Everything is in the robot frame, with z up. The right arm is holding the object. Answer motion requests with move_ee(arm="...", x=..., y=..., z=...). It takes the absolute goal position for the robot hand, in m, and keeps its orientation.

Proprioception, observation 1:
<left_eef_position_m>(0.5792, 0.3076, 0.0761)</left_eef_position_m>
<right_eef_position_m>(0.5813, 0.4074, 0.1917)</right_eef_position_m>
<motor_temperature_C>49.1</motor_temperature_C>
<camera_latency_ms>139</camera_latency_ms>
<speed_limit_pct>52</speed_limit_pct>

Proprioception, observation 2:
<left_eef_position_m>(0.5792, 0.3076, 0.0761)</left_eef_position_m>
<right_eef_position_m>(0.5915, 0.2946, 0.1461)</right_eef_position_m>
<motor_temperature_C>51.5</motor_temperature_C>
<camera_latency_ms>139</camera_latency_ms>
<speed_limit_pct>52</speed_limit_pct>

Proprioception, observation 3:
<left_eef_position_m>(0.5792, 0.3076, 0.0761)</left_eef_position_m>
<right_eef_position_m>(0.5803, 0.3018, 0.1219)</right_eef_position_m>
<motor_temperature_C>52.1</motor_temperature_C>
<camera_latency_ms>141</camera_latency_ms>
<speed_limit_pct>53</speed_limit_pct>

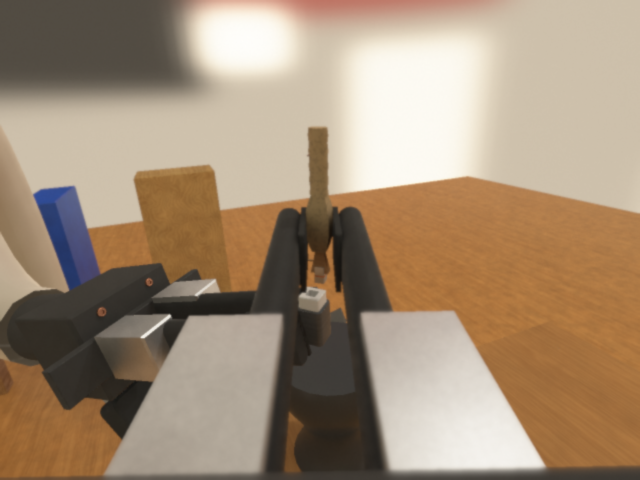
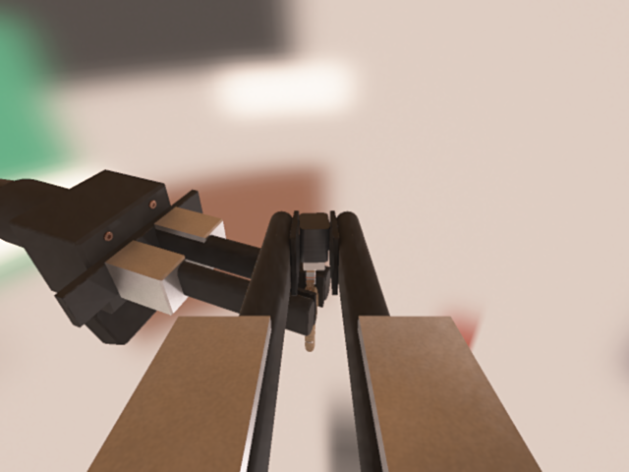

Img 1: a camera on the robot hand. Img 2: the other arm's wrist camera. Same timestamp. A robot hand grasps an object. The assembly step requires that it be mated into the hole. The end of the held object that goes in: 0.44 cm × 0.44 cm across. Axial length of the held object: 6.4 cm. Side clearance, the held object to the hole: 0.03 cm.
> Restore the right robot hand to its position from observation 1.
move_ee(arm="right", x=0.5813, y=0.4074, z=0.1917)
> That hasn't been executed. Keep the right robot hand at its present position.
move_ee(arm="right", x=0.5803, y=0.3018, z=0.1219)
